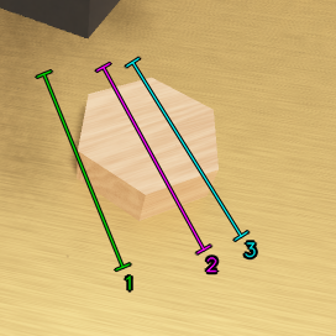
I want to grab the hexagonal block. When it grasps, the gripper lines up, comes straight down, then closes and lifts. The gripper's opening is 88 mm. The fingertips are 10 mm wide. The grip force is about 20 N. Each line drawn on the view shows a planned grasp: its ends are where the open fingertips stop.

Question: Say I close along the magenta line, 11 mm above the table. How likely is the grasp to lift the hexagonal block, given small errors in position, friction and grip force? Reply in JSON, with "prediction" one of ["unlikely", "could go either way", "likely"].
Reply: {"prediction": "likely"}
